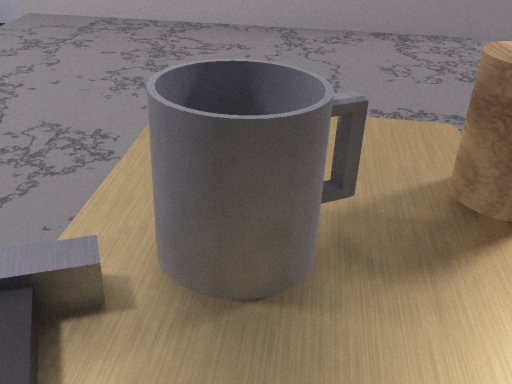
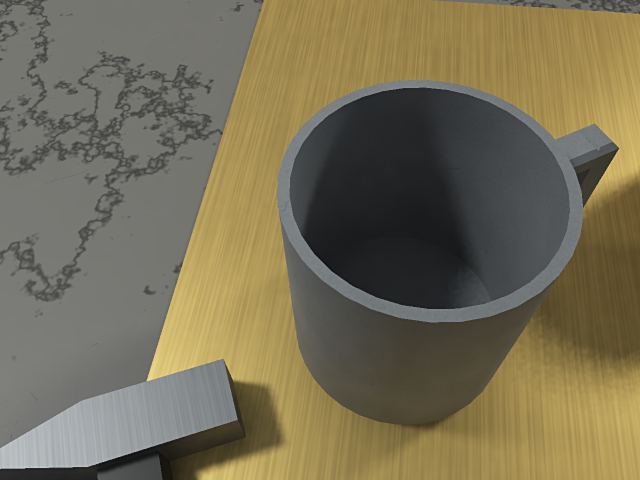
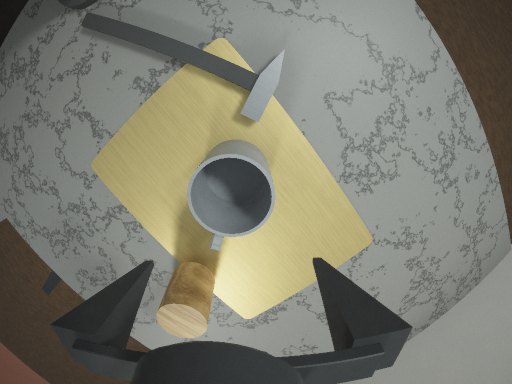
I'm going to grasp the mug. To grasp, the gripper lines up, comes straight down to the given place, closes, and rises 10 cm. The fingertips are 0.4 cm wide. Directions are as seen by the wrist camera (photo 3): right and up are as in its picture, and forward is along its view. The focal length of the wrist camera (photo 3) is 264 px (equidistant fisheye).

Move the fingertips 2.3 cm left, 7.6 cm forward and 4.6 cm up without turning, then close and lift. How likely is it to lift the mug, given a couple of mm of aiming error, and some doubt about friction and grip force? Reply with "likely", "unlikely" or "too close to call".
unlikely

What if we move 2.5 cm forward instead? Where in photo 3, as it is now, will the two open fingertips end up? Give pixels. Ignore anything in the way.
(165, 254) and (305, 251)

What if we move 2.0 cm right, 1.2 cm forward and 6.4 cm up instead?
(184, 167) and (337, 162)
